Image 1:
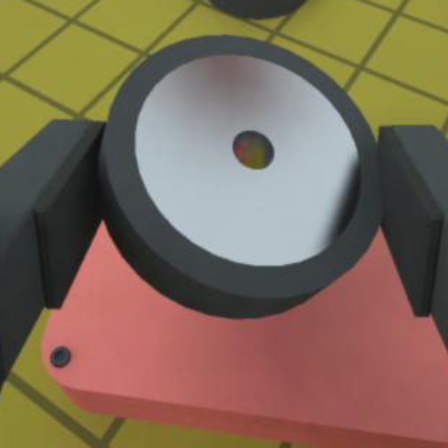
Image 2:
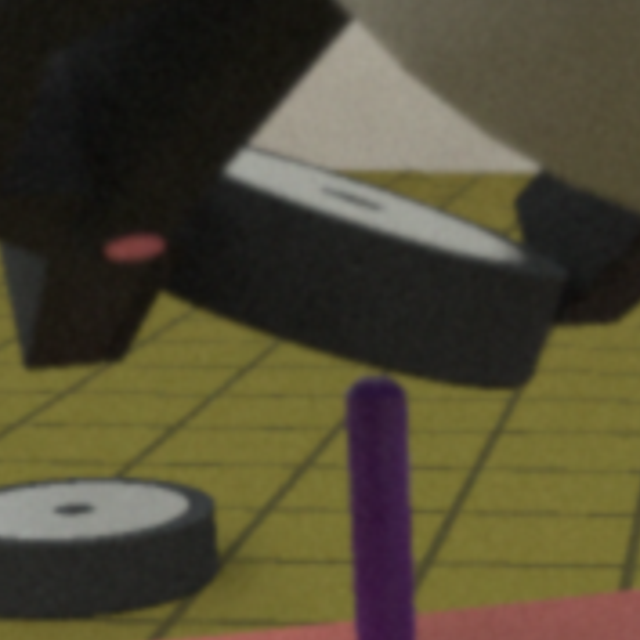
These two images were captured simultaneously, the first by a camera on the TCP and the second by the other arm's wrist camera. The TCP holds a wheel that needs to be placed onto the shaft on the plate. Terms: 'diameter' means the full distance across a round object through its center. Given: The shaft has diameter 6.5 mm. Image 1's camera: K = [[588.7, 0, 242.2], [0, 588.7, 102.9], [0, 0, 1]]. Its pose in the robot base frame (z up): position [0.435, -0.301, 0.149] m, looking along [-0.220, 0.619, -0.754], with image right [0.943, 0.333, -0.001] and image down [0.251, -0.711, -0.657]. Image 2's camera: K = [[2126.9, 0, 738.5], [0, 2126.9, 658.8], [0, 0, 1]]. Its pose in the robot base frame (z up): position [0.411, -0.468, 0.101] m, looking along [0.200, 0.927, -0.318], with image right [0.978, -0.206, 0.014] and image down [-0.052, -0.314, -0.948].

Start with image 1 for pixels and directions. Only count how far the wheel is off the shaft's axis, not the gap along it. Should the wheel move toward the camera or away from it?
away
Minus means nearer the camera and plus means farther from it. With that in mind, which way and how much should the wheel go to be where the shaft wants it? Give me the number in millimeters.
+3 mm
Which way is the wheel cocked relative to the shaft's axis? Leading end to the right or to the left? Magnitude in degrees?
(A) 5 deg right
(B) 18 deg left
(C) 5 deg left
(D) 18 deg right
B
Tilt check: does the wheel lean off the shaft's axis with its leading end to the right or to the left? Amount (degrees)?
18 deg left
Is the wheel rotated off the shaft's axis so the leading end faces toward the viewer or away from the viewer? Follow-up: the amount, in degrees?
6 deg away
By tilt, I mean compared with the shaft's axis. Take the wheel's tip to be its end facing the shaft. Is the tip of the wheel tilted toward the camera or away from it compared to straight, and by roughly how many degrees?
Away from the camera, 6°
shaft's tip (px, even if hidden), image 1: x=271, y=192
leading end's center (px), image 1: x=231, y=183
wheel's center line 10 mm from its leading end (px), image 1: x=249, y=155
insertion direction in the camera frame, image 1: [0.00, 0.66, 0.75]
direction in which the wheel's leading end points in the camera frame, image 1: [-0.30, 0.54, 0.79]
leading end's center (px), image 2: x=318, y=314
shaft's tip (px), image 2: x=375, y=379
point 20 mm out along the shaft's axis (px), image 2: x=367, y=185
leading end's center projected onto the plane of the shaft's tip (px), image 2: x=322, y=391
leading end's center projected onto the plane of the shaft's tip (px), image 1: x=231, y=207
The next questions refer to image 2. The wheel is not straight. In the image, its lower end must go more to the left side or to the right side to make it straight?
right
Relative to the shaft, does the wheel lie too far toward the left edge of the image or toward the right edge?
It lies too far toward the left edge.
